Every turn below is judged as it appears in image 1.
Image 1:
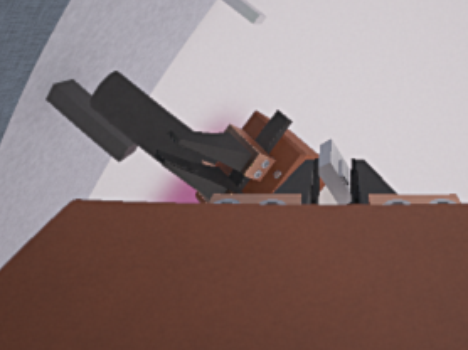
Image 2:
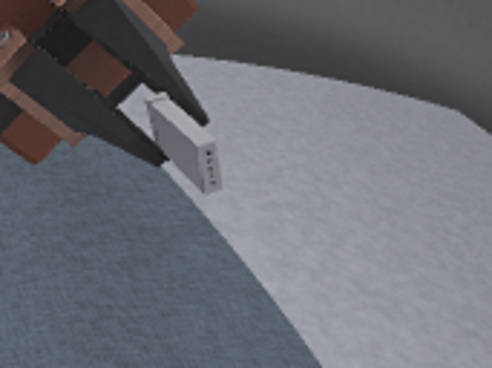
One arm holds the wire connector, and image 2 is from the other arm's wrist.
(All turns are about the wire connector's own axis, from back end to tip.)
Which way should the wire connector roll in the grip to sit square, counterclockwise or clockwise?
Clockwise

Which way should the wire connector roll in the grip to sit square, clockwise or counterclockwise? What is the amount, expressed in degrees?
30° clockwise
